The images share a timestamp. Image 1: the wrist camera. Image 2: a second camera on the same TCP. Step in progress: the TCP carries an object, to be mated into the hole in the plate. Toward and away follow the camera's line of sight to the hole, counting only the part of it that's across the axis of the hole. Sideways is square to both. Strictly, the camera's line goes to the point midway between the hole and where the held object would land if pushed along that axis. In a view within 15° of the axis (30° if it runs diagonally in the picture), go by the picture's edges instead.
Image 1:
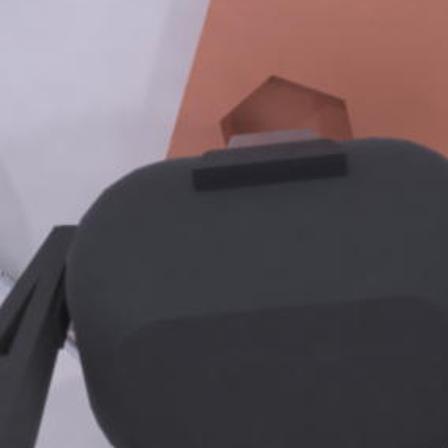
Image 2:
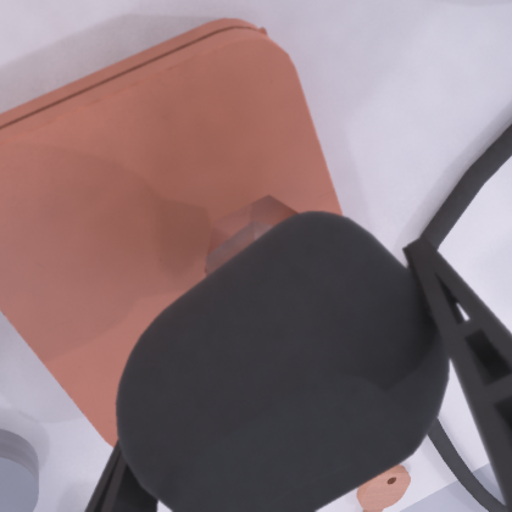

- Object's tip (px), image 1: (278, 188)
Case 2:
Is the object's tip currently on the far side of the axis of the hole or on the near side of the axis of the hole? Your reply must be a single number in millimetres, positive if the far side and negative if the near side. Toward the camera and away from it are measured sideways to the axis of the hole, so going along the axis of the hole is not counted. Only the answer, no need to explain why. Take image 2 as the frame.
-3.5
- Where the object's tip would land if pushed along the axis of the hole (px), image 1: (290, 164)
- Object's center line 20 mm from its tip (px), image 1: (282, 257)
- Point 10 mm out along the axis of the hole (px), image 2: (271, 271)
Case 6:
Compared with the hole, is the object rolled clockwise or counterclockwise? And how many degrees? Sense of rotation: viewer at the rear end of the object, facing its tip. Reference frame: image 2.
22° counterclockwise
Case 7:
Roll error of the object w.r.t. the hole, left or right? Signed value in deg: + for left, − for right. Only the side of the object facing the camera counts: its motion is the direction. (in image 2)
22
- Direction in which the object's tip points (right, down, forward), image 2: [-0.07, -0.48, 0.88]
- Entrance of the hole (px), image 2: (258, 245)
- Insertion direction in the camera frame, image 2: [-0.31, -0.43, 0.85]
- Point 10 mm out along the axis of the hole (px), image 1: (279, 166)
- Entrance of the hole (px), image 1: (289, 146)
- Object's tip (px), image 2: (264, 266)
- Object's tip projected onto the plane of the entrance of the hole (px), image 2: (249, 237)
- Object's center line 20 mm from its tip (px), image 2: (272, 334)
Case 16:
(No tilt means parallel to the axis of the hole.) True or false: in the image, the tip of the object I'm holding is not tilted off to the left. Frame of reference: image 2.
True
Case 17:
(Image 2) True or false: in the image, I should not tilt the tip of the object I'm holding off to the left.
False
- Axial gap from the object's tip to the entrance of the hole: 11.3 mm
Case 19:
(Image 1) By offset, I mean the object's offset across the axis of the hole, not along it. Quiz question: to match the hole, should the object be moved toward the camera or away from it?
Toward it
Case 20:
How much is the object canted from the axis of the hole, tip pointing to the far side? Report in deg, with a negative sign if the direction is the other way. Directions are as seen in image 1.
-1
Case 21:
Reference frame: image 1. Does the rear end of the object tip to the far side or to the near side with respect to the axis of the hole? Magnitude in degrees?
1° to the far side
